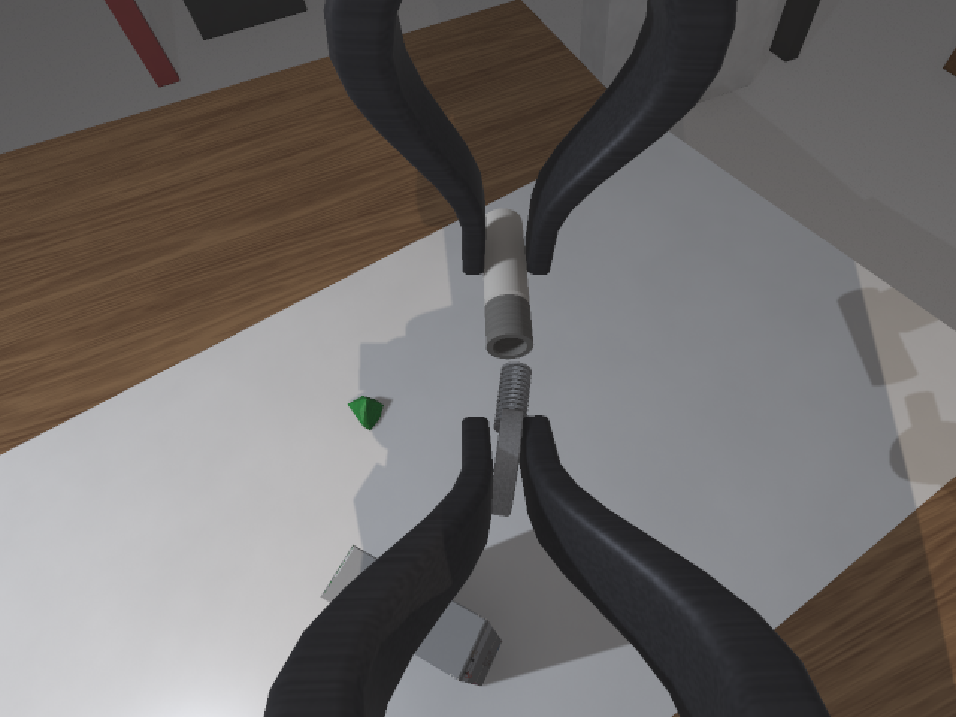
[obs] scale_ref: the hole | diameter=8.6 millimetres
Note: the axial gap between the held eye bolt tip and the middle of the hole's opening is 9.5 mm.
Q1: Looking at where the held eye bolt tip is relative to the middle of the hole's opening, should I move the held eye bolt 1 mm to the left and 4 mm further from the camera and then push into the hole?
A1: No. Swing the held eye bolt's tail end 9° to the right, pivoting on its tip. Then make that move, and push it straight in.
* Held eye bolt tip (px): (516, 369)
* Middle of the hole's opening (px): (509, 346)
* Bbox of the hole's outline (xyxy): [494, 338, 525, 354]
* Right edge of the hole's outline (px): (525, 345)
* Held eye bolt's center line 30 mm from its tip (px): (503, 483)
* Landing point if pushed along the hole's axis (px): (514, 337)
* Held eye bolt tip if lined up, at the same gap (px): (512, 377)
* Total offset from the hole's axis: 4 mm
